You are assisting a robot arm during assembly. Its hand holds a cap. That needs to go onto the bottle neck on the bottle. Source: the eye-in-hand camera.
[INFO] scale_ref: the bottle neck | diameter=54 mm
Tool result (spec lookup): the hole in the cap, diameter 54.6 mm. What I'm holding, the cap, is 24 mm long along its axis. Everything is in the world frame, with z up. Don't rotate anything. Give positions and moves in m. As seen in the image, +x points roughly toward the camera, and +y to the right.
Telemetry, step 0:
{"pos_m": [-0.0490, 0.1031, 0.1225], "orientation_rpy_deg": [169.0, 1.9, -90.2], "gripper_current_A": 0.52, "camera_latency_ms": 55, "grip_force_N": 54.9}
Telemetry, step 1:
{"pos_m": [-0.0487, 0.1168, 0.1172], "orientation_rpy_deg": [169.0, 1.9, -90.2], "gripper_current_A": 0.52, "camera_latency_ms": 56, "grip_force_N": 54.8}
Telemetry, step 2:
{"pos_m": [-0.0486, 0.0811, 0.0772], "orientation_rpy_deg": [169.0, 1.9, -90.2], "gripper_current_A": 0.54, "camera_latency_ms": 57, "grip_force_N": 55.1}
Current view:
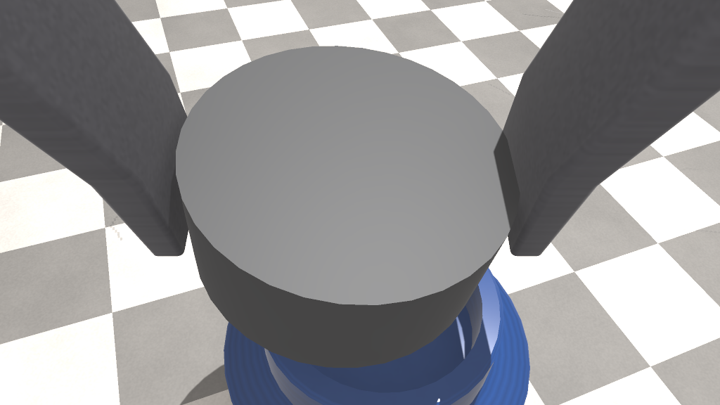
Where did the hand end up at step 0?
[-0.0490, 0.1031, 0.1225]

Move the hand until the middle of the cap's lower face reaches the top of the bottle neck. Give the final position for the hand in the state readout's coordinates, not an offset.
[-0.0433, 0.0905, 0.0616]

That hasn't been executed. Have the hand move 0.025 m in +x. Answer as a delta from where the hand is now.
[0.0250, 0.0000, 0.0000]

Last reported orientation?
[169.0, 1.9, -90.2]
